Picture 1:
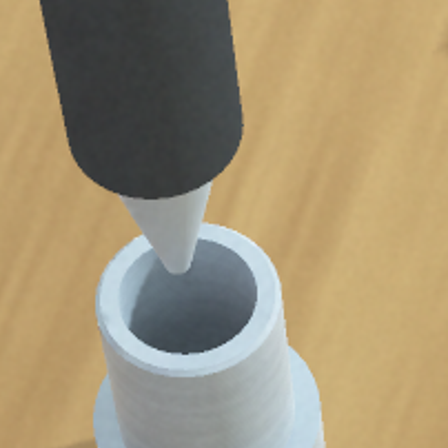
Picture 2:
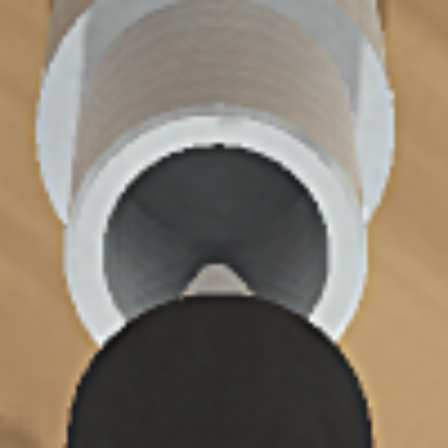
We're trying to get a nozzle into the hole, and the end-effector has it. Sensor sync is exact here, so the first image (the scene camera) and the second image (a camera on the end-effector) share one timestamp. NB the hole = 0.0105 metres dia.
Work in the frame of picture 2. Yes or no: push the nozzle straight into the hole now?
Yes. It's lined up and straight, so push it straight in.
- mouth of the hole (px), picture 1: x=187, y=295
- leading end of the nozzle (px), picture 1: x=177, y=263
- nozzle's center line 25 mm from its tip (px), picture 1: x=143, y=56
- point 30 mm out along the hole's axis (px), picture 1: x=147, y=51
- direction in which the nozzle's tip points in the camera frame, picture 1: [-0.01, 0.50, 0.87]
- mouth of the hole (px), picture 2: x=216, y=254
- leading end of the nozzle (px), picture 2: x=216, y=284
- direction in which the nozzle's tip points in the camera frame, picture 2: [0.00, -0.10, 0.99]
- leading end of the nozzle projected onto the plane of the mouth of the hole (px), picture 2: x=216, y=247
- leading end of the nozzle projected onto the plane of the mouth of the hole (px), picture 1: x=183, y=297
